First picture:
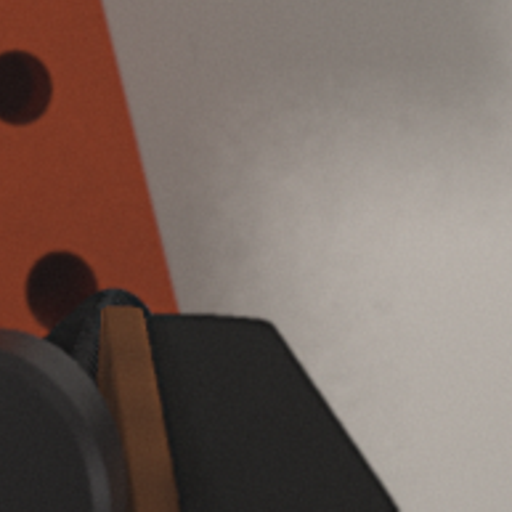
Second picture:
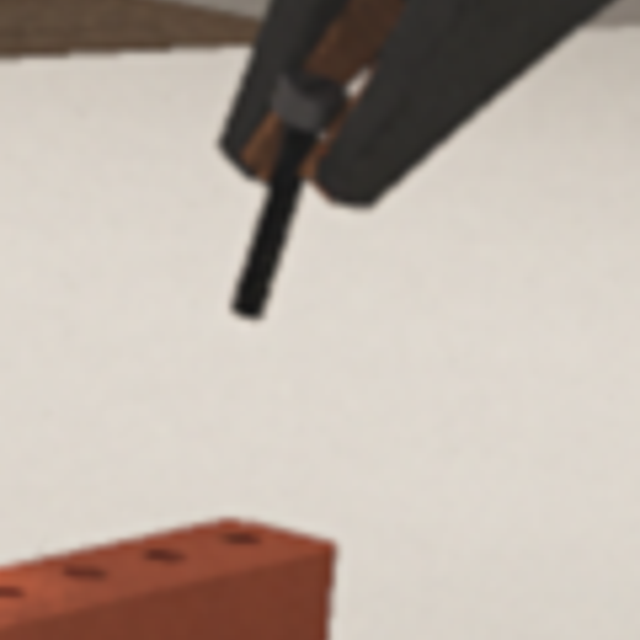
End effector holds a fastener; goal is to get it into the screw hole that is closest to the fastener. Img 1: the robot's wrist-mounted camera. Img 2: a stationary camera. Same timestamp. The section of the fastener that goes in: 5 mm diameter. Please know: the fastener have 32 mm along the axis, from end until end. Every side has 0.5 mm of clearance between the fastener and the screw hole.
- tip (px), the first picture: (118, 333)
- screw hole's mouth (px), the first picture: (62, 292)
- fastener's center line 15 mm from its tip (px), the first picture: (69, 390)
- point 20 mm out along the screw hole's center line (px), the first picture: (93, 343)
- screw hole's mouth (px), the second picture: (240, 538)
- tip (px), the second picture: (246, 313)
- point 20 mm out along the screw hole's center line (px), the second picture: (254, 386)
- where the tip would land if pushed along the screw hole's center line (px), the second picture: (225, 540)
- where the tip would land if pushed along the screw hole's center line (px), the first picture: (65, 260)
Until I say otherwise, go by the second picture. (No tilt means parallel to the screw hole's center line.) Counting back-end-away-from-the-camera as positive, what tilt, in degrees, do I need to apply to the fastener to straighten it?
13 degrees
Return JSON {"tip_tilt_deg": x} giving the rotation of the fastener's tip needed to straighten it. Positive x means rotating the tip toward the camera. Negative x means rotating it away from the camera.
{"tip_tilt_deg": 13}
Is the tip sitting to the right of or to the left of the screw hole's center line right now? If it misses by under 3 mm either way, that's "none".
none
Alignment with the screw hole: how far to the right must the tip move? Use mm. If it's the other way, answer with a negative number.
+2
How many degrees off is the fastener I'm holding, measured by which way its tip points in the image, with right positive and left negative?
-11°
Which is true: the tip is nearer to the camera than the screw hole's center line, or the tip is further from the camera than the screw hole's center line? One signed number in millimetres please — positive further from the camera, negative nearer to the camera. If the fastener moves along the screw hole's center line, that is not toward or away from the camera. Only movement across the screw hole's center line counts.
-1
